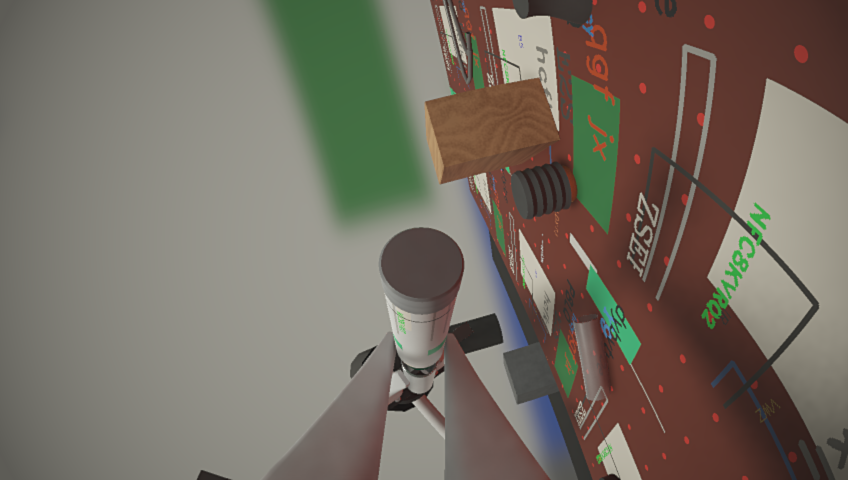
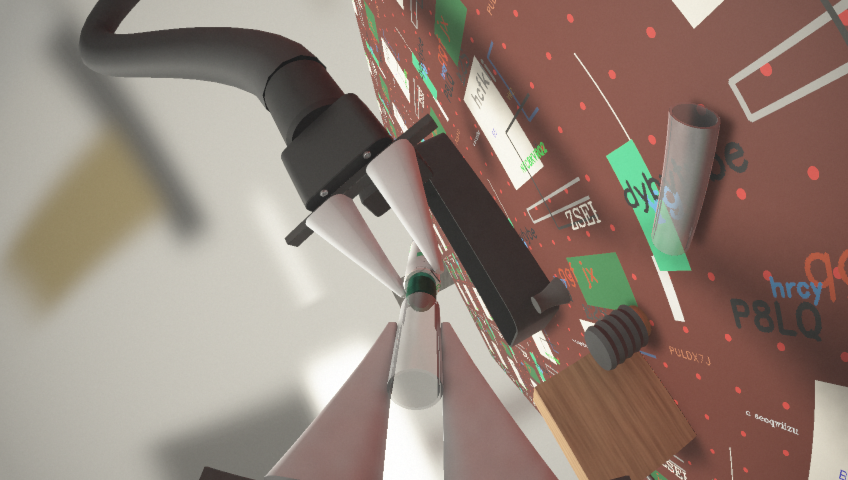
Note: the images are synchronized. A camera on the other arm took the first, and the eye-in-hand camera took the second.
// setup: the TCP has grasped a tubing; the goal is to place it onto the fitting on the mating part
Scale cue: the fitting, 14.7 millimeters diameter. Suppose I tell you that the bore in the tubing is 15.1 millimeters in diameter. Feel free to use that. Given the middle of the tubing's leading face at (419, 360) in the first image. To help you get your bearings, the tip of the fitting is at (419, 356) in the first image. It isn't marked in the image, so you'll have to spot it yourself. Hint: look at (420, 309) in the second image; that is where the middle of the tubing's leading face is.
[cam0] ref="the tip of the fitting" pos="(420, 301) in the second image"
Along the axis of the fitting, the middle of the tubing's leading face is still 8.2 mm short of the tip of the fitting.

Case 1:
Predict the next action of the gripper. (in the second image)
It's lined up and straight, so push it straight on.
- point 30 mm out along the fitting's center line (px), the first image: (419, 369)
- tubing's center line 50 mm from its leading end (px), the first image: (419, 378)
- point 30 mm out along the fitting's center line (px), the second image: (418, 334)
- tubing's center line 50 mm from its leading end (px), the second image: (415, 380)
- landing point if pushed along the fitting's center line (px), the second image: (420, 301)
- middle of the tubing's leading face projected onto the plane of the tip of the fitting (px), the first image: (419, 356)
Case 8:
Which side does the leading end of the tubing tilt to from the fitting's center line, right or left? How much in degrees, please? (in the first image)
0.0 degrees
